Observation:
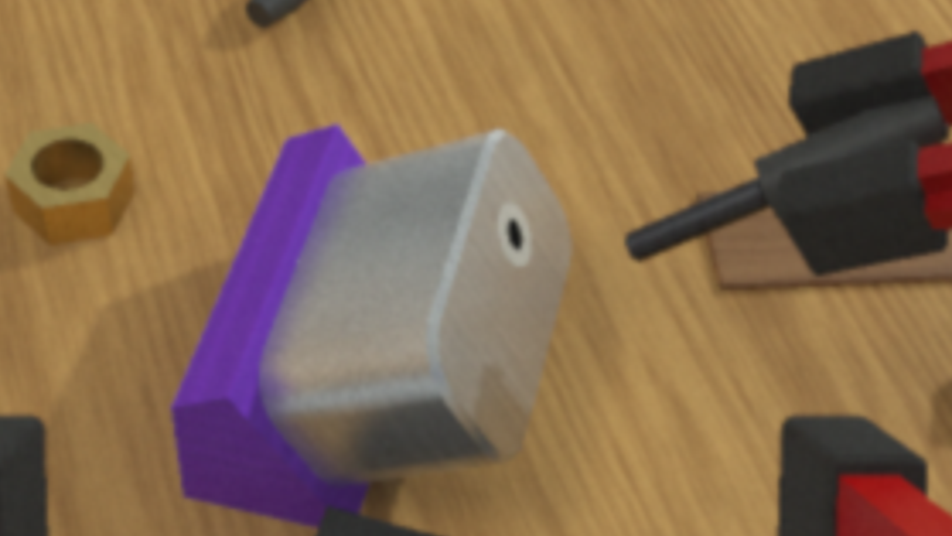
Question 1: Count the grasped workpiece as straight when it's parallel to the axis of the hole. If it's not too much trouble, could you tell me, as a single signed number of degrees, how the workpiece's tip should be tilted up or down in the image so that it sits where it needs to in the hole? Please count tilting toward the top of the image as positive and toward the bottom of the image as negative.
+11°

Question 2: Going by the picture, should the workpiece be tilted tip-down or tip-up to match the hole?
tip-up

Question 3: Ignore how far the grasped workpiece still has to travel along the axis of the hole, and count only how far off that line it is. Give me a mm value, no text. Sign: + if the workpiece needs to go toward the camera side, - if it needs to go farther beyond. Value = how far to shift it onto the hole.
-4.4

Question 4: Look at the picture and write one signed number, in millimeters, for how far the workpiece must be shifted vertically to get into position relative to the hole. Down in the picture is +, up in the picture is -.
-4.8 mm

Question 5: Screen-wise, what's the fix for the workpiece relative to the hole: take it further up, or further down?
Take it further up on the screen.

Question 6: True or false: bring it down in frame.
False

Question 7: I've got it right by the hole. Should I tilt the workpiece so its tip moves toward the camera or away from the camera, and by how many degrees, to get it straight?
Tip away from the camera, 10°

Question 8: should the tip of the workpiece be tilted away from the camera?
yes
